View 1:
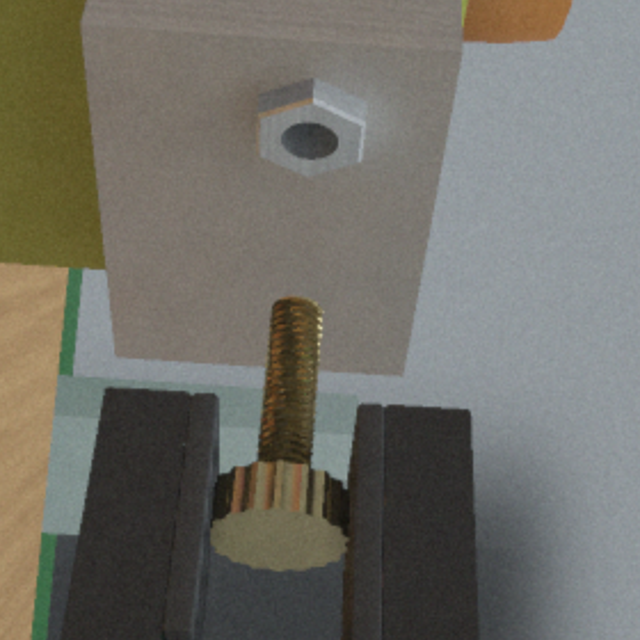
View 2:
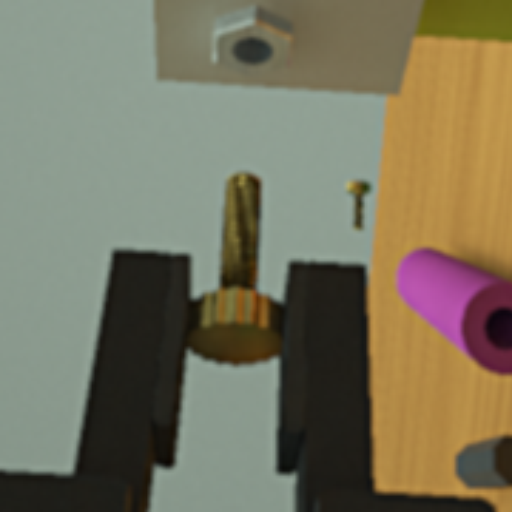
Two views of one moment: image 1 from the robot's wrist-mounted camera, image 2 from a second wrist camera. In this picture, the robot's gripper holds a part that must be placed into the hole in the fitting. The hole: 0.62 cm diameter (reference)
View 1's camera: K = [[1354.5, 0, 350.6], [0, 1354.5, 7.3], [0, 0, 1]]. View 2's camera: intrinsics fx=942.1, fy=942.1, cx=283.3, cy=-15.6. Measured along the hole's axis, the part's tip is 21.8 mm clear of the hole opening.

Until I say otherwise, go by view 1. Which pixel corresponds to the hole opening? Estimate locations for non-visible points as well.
(309, 141)
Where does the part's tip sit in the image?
(297, 308)
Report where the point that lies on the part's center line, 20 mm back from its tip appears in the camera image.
(279, 513)
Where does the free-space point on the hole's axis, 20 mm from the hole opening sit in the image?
(298, 301)
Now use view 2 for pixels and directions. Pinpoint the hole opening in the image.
(252, 51)
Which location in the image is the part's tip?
(244, 181)
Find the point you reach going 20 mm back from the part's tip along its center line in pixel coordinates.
(236, 325)
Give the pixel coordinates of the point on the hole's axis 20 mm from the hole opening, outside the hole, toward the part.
(245, 163)
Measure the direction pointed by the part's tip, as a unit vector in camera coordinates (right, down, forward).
[0.02, -0.70, 0.71]
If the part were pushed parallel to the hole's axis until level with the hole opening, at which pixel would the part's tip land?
(252, 58)
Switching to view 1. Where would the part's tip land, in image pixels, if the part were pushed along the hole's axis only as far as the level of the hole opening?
(310, 132)
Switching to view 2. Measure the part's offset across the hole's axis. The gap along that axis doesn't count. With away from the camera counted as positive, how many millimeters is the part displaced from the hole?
1.5 mm
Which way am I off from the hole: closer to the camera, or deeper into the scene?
Deeper into the scene.
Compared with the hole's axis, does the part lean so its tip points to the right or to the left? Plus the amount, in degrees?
Left, 1°
